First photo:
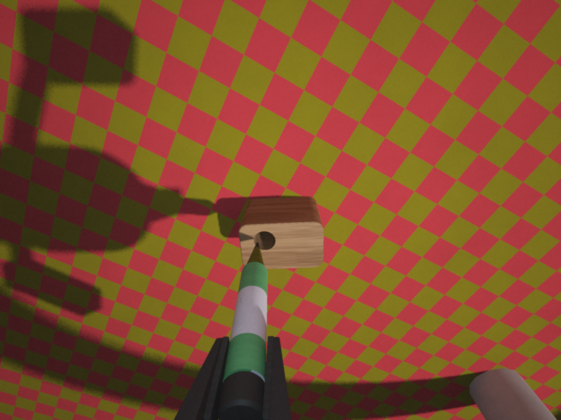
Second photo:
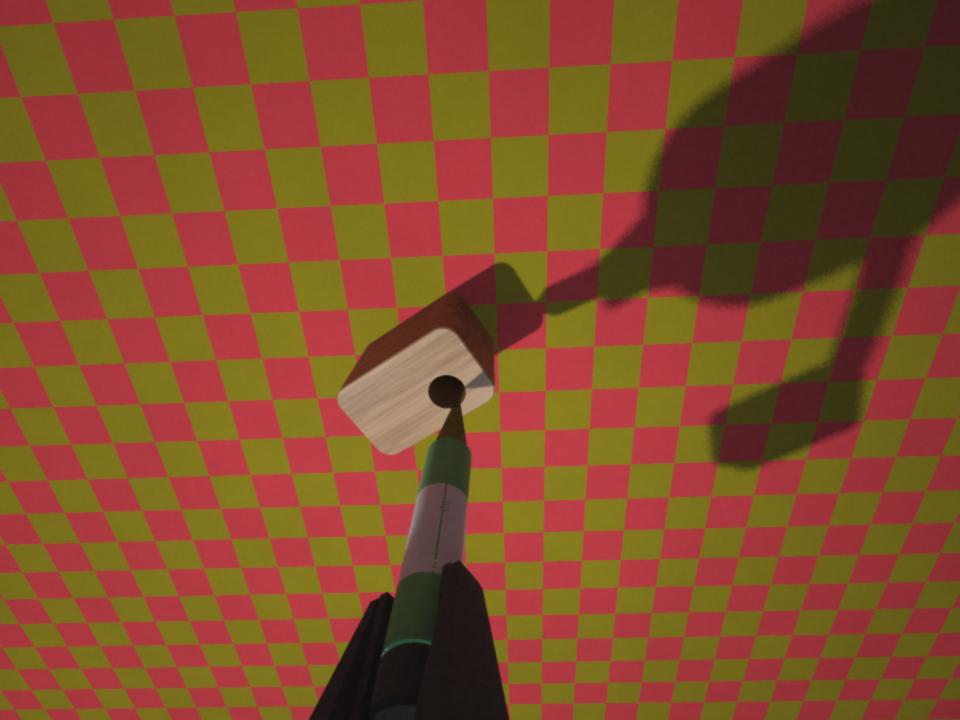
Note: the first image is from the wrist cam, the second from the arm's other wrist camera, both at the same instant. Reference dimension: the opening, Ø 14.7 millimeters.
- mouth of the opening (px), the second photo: (447, 392)
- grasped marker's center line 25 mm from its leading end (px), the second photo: (451, 440)
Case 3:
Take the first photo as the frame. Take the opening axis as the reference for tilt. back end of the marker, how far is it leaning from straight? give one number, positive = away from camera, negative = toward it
-2.4°
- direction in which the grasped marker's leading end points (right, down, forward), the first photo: [-0.03, -0.37, 0.93]
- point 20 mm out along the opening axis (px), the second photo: (442, 419)
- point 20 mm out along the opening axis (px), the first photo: (262, 257)
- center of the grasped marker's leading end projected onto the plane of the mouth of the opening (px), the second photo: (458, 391)
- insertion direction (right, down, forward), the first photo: [0.02, -0.40, 0.91]
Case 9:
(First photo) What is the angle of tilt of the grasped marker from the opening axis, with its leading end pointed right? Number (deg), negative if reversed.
-2.4
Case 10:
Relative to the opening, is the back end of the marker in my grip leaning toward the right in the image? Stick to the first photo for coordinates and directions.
Yes
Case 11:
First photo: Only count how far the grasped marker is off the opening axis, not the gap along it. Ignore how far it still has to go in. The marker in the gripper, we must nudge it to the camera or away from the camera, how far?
Away from the camera, 1.3 mm.
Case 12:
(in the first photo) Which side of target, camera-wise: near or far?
Near.
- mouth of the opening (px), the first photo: (264, 240)
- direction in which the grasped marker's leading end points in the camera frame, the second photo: [0.04, -0.45, 0.89]
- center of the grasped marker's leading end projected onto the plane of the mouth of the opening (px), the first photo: (258, 238)
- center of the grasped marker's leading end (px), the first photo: (257, 243)
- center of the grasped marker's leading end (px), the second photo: (457, 399)
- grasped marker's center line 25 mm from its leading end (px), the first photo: (255, 264)
